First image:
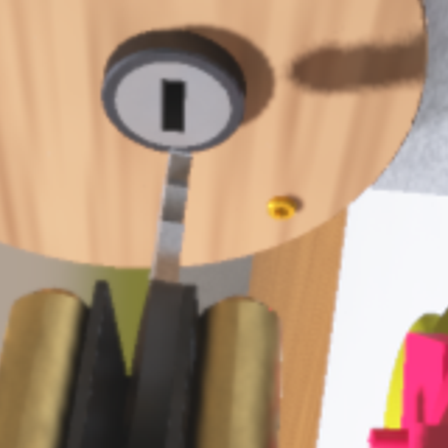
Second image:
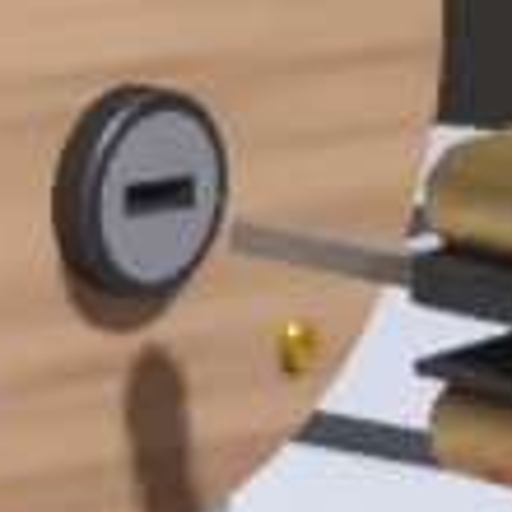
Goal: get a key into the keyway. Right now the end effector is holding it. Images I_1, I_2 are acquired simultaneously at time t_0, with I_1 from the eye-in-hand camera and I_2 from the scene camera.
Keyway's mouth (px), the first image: (173, 106)
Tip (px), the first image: (179, 158)
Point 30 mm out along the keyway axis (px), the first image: (152, 295)
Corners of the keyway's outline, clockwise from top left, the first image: (161, 78), (186, 80), (184, 132), (160, 130)
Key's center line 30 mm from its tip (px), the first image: (152, 365)
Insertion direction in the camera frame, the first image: [-0.01, -0.82, 0.58]
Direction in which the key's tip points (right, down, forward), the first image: [0.02, -0.82, 0.57]
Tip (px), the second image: (241, 232)
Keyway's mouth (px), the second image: (159, 196)
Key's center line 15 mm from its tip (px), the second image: (381, 261)
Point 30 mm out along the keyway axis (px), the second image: (440, 262)
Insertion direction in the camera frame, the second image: [-0.59, -0.10, 0.80]
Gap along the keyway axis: 0.009 m
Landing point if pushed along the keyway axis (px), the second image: (158, 212)
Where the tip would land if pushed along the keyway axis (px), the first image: (184, 107)

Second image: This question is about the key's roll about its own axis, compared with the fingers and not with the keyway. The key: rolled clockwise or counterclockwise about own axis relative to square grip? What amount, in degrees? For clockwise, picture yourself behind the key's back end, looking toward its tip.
Clockwise, 13°

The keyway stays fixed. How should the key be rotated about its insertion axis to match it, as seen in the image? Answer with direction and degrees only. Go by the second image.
counterclockwise 8 degrees

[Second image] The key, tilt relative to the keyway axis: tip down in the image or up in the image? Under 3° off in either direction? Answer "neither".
neither
